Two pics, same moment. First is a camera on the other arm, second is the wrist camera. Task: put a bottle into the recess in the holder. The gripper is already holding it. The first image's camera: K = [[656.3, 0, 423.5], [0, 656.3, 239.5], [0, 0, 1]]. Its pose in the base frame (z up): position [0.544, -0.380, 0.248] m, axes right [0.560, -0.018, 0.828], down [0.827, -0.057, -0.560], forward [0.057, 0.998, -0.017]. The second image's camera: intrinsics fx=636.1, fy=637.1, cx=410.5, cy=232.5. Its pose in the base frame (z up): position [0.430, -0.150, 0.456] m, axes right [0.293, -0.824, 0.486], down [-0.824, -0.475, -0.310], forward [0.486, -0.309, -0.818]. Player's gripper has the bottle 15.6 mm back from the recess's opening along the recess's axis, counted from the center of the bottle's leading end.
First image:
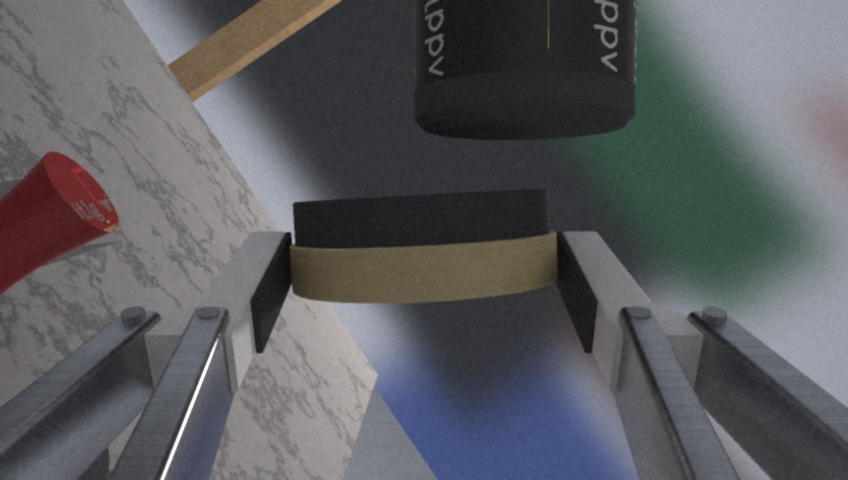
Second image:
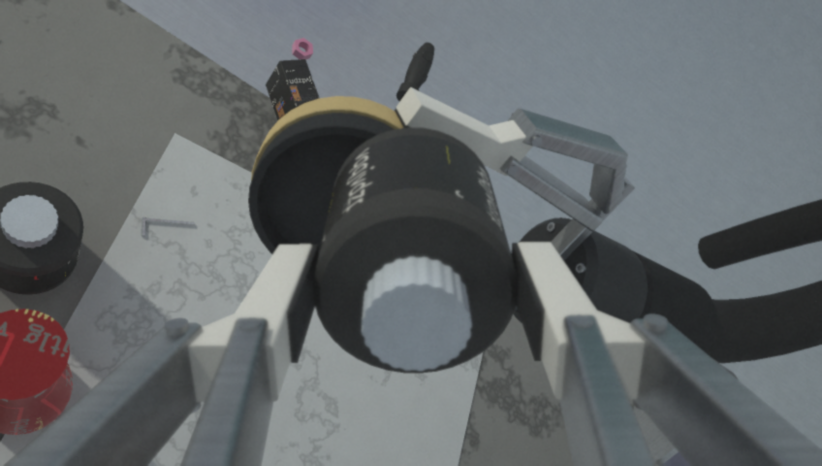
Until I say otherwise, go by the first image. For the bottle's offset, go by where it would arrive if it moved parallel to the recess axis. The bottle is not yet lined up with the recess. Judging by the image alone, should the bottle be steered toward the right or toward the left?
Toward the left

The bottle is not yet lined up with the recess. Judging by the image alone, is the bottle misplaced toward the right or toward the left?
Toward the right

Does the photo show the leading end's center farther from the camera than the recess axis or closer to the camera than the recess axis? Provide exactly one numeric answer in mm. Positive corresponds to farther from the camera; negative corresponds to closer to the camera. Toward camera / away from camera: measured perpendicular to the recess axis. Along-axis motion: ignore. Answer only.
-11.8

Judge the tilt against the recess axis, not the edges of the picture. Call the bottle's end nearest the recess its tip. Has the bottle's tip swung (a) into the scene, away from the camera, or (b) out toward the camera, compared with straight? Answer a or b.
b

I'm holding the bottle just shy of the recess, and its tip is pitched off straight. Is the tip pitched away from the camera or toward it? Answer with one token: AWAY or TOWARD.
TOWARD

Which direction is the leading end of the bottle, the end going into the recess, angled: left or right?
left

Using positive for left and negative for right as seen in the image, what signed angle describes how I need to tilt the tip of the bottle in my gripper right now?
-2.8°
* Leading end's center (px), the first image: (522, 128)
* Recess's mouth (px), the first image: (420, 196)
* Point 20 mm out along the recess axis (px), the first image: (416, 122)
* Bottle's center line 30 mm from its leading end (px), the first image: (522, 8)
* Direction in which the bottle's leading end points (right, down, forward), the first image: [0.00, 1.00, 0.03]
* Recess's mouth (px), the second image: (341, 211)
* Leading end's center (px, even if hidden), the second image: (413, 200)
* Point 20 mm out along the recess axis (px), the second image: (336, 241)
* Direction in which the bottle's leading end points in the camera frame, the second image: [-0.01, -0.50, 0.87]
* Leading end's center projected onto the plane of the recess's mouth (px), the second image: (412, 179)
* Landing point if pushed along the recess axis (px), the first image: (524, 190)
